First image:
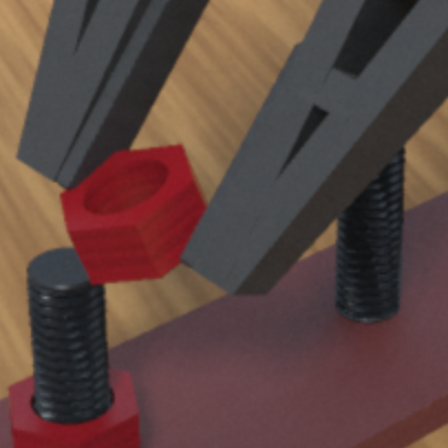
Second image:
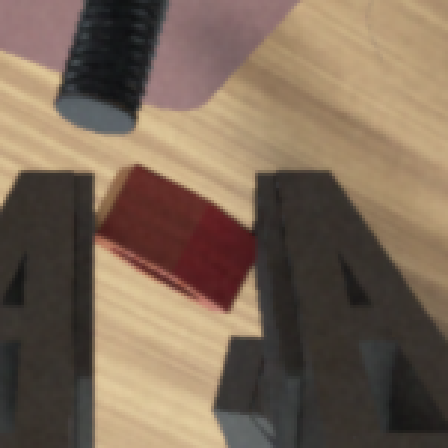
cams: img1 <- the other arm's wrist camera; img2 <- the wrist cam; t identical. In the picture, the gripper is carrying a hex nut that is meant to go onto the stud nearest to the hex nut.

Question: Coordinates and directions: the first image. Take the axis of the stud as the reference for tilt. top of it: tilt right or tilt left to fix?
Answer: right
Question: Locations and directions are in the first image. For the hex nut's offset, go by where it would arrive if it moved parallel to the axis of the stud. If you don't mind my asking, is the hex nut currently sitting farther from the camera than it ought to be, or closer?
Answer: closer
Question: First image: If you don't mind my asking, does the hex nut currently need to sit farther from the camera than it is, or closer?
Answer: farther
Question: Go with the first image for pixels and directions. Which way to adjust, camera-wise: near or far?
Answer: Far.
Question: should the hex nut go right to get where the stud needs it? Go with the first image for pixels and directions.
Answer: no
